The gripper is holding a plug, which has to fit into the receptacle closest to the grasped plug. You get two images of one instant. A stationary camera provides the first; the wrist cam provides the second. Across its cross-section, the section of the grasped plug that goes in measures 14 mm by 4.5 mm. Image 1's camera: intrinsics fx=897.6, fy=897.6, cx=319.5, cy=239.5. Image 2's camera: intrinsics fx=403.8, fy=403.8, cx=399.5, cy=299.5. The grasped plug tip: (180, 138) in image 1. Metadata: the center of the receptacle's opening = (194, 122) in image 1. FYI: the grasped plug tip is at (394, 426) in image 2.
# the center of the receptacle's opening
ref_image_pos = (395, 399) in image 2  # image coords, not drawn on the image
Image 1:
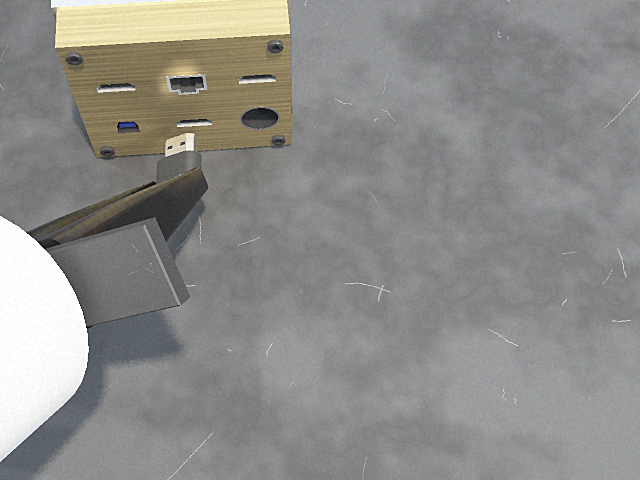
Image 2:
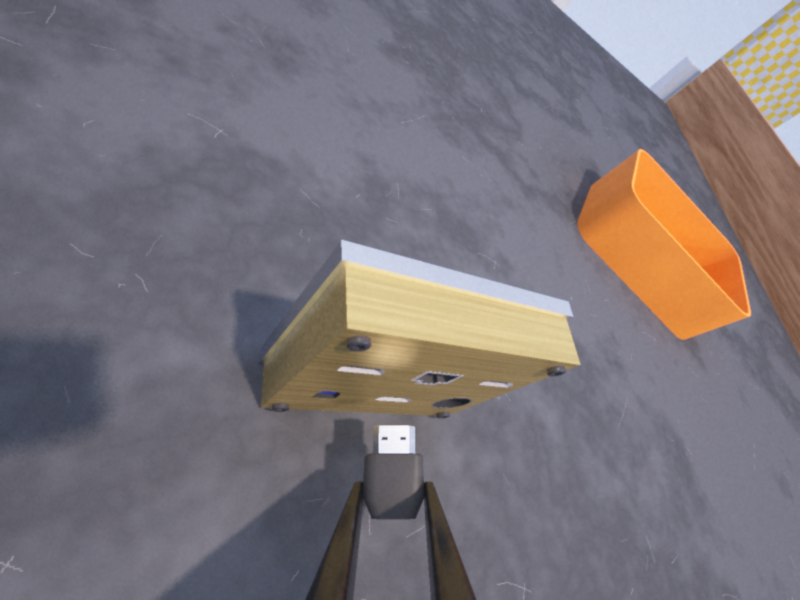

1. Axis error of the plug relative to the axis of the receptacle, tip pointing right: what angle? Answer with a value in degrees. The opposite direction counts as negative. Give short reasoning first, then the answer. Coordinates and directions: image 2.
Tip at (394, 426)
20 mm back along its center line: (393, 491)
If it were straight, that would be at (399, 491)
The difference has a component of 5.5 px left
At about 3.16 px/mm, that's 5.5 / 3.16 = 1.7 mm
Its back end leans asin(1.7 / 20) = 5° that way, so its tip points right
Answer: +5

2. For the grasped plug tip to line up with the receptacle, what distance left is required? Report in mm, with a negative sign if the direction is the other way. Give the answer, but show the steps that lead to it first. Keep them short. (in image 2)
Tip at (394, 426), receptacle at (395, 399)
Gap along the axis ≈ 11.1 mm
Pushed straight in, it lands at (391, 394)
Its miss has a component of 3.0 px left
Scale that way ≈ 2.77 px/mm
Offset = 3.0 / 2.77 = 1.1 mm
Answer: -1.1

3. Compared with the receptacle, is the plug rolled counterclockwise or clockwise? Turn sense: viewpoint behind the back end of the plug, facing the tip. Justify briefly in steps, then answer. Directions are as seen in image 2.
Across its tip, its midline runs from (373, 426) to (414, 426)
Matched to the receptacle, that would run from (376, 424) to (411, 428)
So it's rolled about 31° counterclockwise
Answer: counterclockwise

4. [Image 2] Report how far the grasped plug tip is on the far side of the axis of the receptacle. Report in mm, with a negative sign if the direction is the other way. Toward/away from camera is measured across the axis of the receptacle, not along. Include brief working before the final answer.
Image 2: tip at (394, 426), receptacle at (395, 399)
Image 1: tip at (180, 138), receptacle at (194, 122)
Let g be the gap along the axis, d the offset away from image 2's camera, and s the offset to the right in image 2
s ≈ -1.1 mm
In image 2 it looks 8.8 mm out along the axis: 0.97 g + 0.24 d = 8.8
In image 1 it looks -5.6 mm across the axis (right is positive): 0.59 d + 0.81 s = -5.6
Solving: g = 11.0 mm, d = -8.0 mm
Answer: -8.0
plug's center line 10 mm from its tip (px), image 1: (179, 160)
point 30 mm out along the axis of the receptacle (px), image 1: (196, 187)
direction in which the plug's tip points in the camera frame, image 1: [-0.03, -0.92, 0.39]
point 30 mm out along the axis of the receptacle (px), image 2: (402, 488)
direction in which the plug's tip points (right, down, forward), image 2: [0.00, -0.89, 0.45]
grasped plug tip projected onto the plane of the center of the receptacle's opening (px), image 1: (179, 114)

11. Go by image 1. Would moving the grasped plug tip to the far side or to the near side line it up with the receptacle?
far side

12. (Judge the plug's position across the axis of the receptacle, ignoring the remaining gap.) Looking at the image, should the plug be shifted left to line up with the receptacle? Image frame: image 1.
No

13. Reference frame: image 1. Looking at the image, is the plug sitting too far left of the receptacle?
Yes
